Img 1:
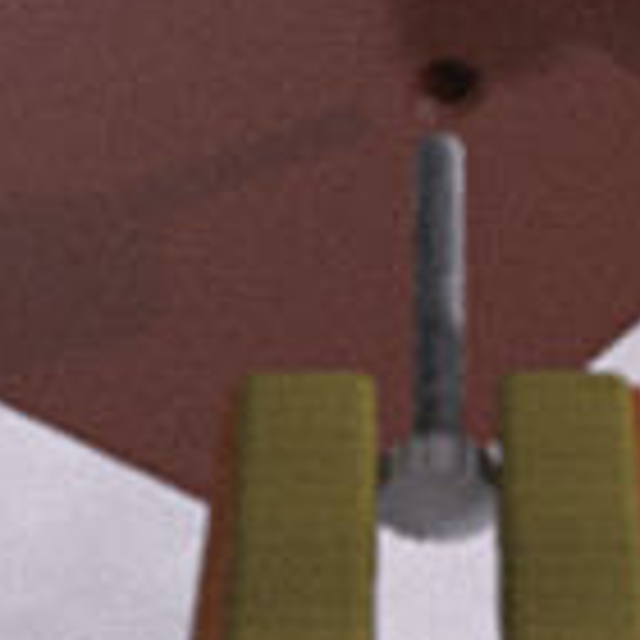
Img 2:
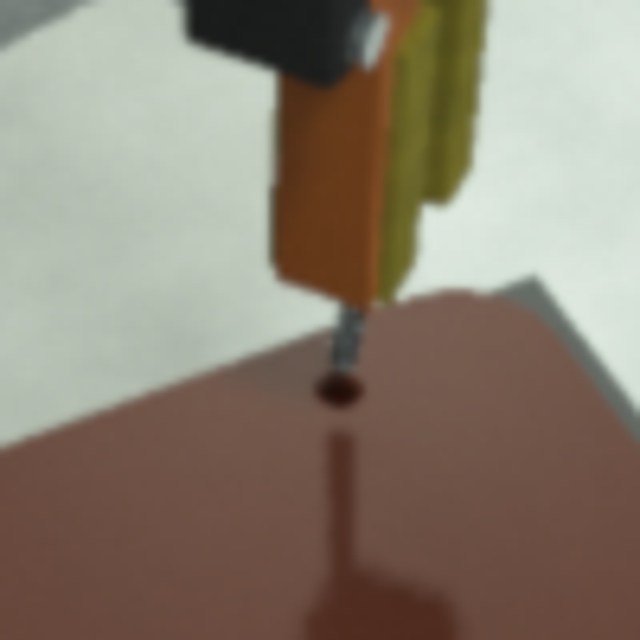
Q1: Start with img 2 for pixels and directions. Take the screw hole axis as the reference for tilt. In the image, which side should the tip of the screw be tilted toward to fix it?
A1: Right
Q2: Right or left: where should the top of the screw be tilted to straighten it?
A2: left
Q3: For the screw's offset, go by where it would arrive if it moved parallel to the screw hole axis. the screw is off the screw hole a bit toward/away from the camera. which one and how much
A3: toward, 0.7 mm
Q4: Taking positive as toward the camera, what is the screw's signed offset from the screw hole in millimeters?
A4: +0.7 mm
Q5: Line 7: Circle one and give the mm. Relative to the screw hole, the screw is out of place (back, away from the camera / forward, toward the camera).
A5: Forward, toward the camera, 0.7 mm
